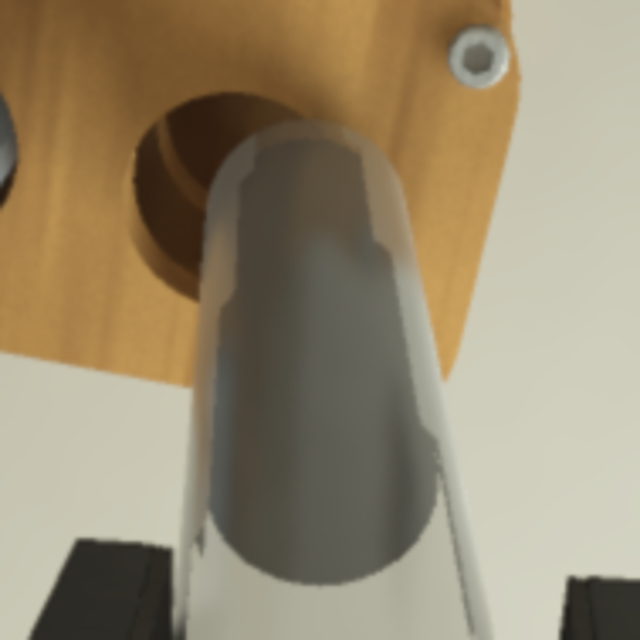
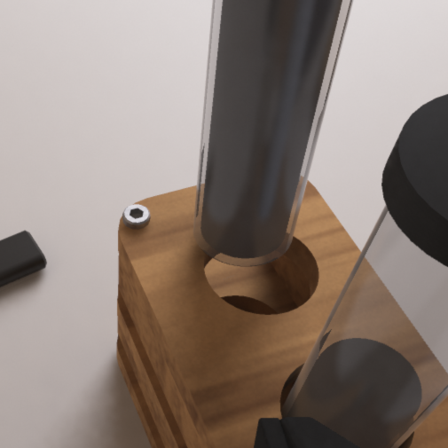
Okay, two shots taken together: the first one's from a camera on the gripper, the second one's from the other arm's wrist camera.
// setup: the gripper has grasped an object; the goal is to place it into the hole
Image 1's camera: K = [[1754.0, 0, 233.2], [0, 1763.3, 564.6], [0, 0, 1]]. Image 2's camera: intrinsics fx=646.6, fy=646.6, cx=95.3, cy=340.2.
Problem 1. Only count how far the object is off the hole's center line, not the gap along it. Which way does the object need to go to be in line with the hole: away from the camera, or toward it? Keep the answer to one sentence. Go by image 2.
It needs to go toward the camera.
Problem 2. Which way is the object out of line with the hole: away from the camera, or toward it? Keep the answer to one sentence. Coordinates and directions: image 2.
It is out of line away from the camera.
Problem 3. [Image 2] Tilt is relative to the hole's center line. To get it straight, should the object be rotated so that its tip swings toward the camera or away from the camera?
Away from the camera
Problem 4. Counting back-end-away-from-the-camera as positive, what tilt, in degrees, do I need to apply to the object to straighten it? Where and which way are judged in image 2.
-3.6 degrees
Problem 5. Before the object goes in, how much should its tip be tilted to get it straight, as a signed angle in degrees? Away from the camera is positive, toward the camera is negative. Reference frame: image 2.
+3.6°
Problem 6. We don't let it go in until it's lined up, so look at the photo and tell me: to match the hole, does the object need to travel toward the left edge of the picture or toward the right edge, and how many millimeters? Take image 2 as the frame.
Toward the right edge, 6.0 mm
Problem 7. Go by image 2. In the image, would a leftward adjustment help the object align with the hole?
No
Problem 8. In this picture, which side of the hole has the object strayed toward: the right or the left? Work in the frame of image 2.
It has strayed toward the left.
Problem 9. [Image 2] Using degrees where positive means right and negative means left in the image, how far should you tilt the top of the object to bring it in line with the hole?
3.6°
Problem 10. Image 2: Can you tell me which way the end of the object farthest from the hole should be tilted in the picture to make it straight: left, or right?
Right
